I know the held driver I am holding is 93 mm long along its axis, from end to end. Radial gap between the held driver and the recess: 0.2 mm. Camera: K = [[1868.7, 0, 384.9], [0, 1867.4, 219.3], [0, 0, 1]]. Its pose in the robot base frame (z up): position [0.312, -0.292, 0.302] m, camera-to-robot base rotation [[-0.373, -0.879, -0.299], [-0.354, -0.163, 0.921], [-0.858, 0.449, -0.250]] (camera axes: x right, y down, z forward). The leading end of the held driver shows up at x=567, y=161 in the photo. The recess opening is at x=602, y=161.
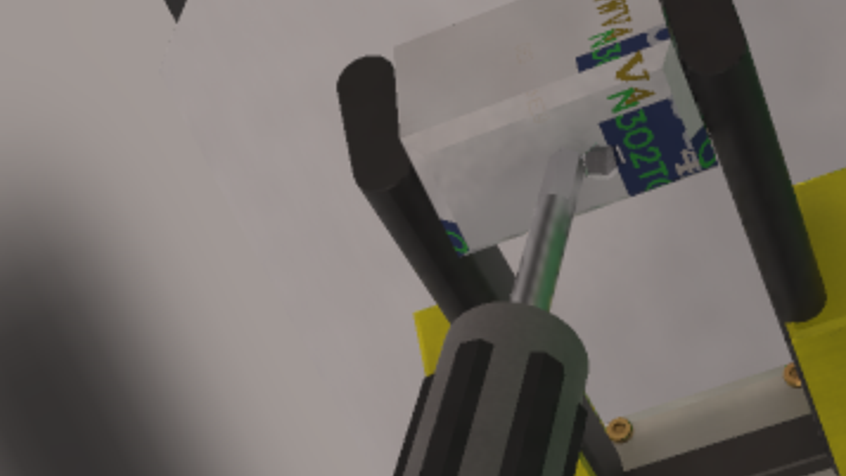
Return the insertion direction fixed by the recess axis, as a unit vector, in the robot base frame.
[0.29, 0.85, -0.44]
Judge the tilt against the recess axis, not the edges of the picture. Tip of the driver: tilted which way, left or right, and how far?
15° to the right
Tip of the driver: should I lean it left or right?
Left.
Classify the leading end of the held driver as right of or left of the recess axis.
Left
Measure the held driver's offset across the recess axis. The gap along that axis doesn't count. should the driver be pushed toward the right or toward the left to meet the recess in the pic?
toward the right
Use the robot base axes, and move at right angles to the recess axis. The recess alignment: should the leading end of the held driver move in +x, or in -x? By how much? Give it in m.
0.0021 m -x
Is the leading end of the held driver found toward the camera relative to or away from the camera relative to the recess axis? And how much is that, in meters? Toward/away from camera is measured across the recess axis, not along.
0.0016 m toward
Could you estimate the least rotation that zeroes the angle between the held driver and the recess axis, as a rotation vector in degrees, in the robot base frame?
[14, -6, -2]
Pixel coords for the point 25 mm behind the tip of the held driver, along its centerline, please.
x=534, y=288
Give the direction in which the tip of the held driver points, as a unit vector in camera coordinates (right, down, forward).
[0.22, -0.59, 0.77]
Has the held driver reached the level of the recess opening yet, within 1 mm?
Yes
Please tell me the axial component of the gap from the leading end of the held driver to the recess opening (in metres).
0.0006
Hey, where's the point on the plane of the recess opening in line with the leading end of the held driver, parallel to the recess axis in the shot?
x=567, y=158
